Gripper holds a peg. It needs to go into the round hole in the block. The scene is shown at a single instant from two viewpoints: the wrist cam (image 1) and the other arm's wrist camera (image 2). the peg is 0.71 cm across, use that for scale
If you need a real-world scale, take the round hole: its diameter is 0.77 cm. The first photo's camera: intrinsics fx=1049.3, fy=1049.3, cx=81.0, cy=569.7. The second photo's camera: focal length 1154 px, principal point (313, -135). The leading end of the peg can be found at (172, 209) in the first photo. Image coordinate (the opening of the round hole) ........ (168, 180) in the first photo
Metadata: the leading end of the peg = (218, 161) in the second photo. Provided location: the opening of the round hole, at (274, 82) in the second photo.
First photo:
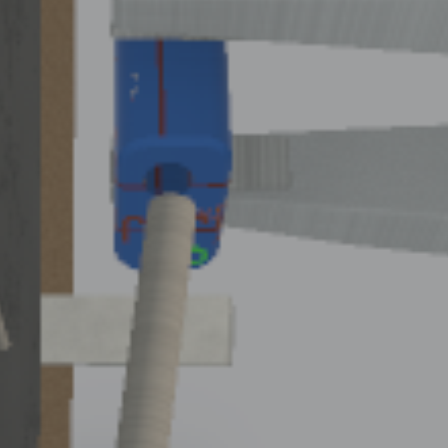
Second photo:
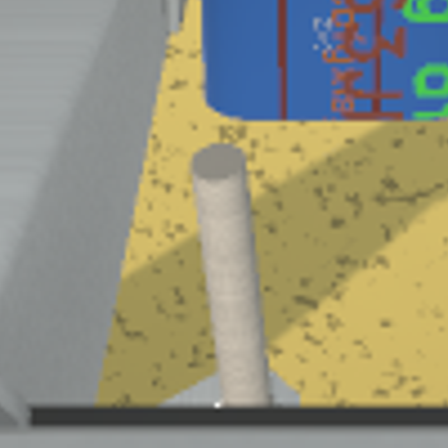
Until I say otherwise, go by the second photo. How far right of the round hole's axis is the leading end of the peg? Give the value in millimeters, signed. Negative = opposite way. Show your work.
Tip at (218, 161), round hole at (274, 82)
Gap along the axis ≈ 11.4 mm
Pushed straight in, it lands at (215, 82)
Its miss has a component of 58.6 px left
Scale that way ≈ 8.14 px/mm
Offset = 58.6 / 8.14 = 7.2 mm
So: -7.2

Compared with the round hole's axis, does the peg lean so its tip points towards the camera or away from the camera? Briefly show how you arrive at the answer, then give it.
Tip at (218, 161)
30 mm back along its center line: (239, 331)
If it were straight, that would be at (224, 352)
The difference has a component of 19.1 px away from the camera
At about 5.25 px/mm, that's 19.1 / 5.25 = 3.6 mm
Its rear end leans asin(3.6 / 30) = 7° that way, so its tip points towards the camera
So: towards

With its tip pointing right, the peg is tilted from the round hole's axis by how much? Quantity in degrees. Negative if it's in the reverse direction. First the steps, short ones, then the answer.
Tip at (218, 161)
30 mm back along its center line: (239, 331)
If it were straight, that would be at (224, 352)
The difference has a component of 14.8 px right
At about 7.35 px/mm, that's 14.8 / 7.35 = 2.0 mm
Its rear end leans asin(2.0 / 30) = 4° that way, so its tip points left
So: -4
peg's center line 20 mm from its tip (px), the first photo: (156, 330)
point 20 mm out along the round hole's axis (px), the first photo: (171, 289)
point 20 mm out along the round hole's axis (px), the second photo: (276, 219)
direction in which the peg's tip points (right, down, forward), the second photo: [-0.06, -0.89, -0.44]
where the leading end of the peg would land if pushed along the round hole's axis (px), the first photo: (170, 146)

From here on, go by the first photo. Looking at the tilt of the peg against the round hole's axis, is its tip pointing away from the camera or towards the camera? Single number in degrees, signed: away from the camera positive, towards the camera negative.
-3
